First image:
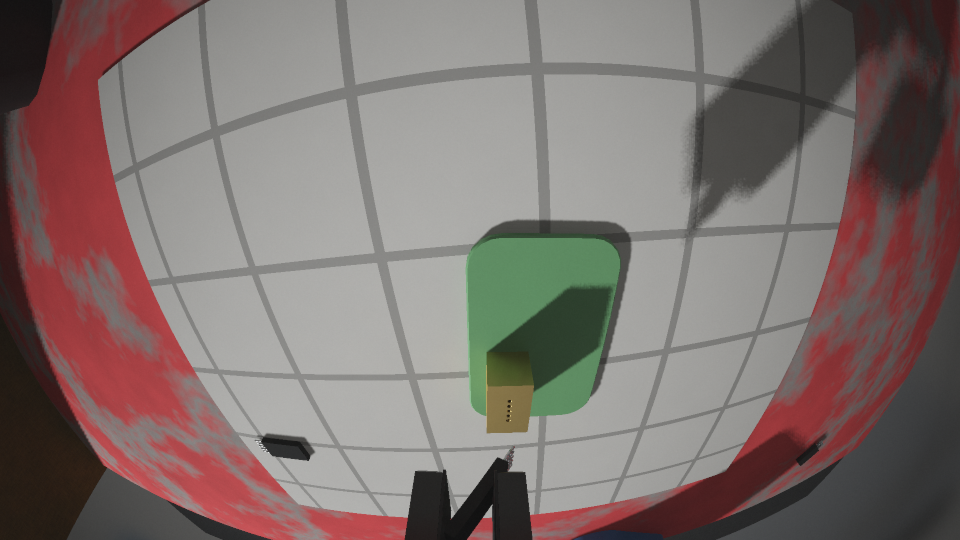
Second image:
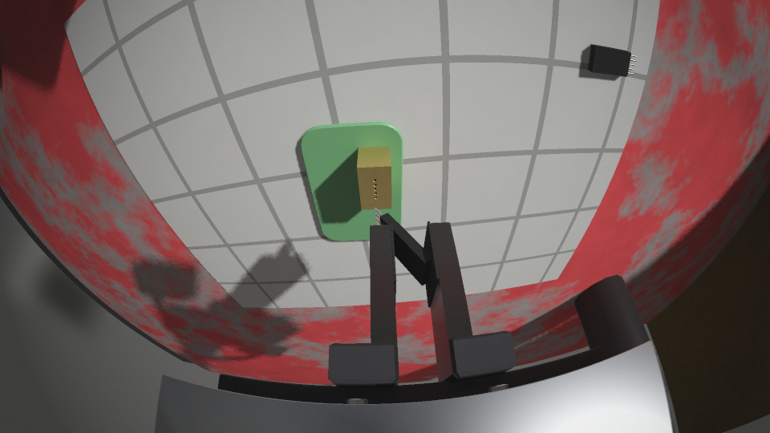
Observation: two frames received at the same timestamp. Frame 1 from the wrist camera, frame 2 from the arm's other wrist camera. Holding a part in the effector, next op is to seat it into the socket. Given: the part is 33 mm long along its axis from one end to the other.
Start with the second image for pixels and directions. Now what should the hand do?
Swing the part's tail end 32 degrees left and 3 degrees farther from the camera, pivoting on its tip. Then push it straight in.
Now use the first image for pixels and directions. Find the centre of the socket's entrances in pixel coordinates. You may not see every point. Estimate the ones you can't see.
(508, 411)
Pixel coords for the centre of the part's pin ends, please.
(512, 455)
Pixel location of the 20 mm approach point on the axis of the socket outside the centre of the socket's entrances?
(512, 460)
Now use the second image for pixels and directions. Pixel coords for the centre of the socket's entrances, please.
(375, 189)
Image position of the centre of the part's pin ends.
(375, 217)
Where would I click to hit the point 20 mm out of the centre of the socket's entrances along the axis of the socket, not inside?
(375, 221)
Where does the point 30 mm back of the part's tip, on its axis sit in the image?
(422, 267)
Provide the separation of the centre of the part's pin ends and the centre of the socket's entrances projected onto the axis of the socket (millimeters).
18 mm
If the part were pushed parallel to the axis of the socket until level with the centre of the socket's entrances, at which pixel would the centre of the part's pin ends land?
(375, 189)
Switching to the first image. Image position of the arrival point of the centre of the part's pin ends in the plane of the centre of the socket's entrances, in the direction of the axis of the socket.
(508, 411)
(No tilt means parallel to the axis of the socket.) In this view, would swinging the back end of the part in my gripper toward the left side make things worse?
Yes
